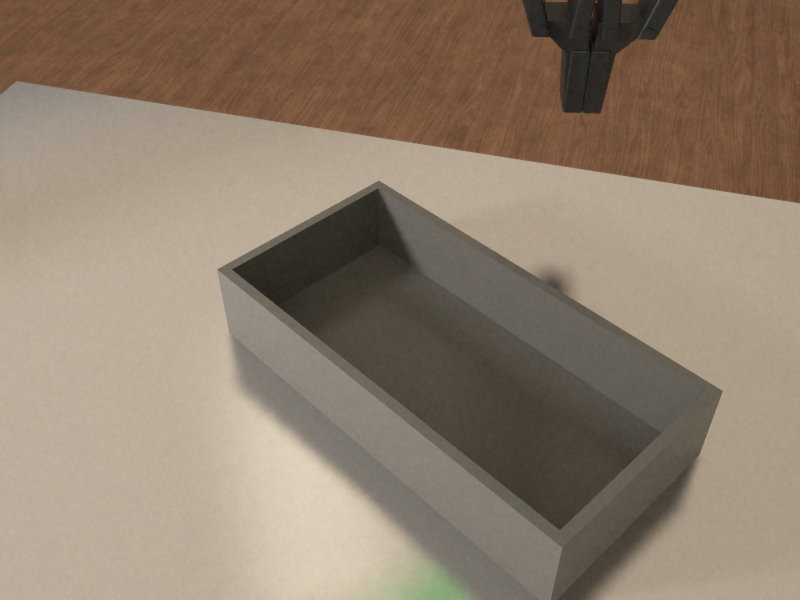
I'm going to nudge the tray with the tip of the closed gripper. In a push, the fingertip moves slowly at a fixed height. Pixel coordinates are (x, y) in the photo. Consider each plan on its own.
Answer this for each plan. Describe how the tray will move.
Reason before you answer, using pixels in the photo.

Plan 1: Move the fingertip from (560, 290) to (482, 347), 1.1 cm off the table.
Center of mass: (449, 368)
Looking along the push, its line passes 0.1 cm left of the center of mass.
That leaves almost no lever to turn it.
Answer: It slides along with almost no turn.

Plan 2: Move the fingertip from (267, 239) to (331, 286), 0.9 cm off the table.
Center of mass: (449, 368)
The line of the push goes through the center of mass.
That leaves almost no lever to turn it.
Answer: It slides along with almost no turn.

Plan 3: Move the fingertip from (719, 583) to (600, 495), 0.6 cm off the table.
Center of mass: (449, 368)
Looking along the push, its line passes 0.2 cm left of the center of mass.
That leaves almost no lever to turn it.
Answer: It slides along with almost no turn.
